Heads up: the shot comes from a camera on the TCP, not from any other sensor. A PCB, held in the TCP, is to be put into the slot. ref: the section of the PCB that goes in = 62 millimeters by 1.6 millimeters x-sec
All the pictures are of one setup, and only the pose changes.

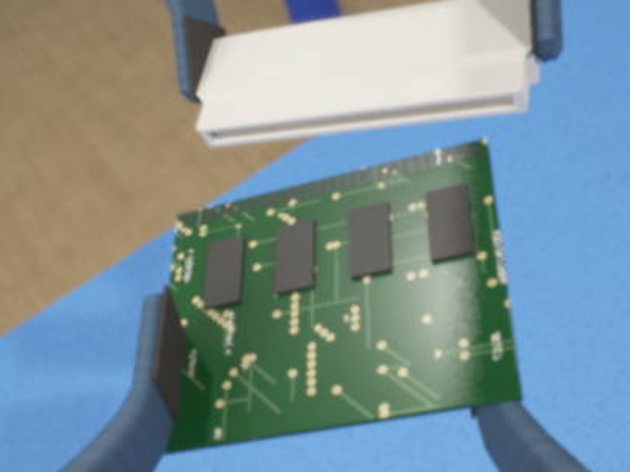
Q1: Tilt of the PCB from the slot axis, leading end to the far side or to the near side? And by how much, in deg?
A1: 5° to the far side
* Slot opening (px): [351, 121]
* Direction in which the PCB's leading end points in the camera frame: [0.00, -0.85, 0.53]

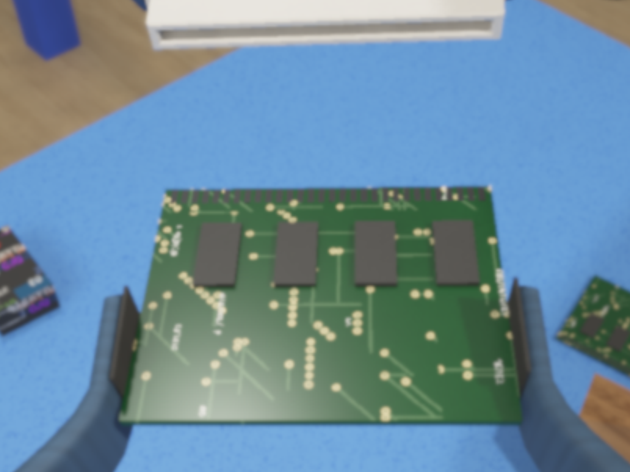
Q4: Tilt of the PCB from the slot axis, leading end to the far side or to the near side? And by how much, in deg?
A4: 5° to the far side
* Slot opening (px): [325, 32]
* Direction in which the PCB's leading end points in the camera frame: [0.02, -0.80, 0.60]

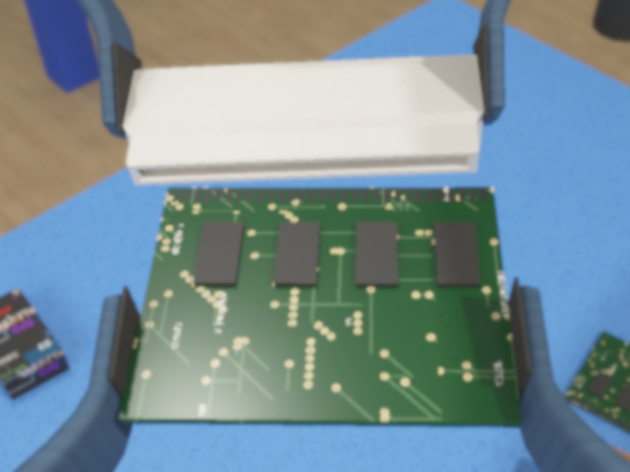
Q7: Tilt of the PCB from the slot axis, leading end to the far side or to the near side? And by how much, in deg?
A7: 4° to the far side
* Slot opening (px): [302, 169]
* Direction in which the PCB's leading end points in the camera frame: [0.03, -0.80, 0.60]
